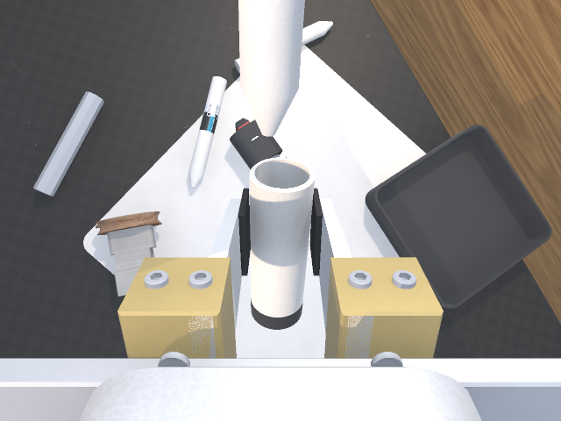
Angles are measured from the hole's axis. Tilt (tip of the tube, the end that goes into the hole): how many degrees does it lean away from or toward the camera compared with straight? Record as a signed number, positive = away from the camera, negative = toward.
2°
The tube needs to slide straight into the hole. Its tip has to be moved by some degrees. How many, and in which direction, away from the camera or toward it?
2 degrees, toward the camera.
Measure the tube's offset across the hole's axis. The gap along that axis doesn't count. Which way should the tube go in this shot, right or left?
It should go right.
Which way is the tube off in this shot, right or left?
It's off to the left.
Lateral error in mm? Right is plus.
-4.2 mm
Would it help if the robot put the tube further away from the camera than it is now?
No
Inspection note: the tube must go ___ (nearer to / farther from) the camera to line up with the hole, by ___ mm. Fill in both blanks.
Nearer to, 1.5 mm
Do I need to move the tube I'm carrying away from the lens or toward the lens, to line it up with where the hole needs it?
I need to move it toward the lens.
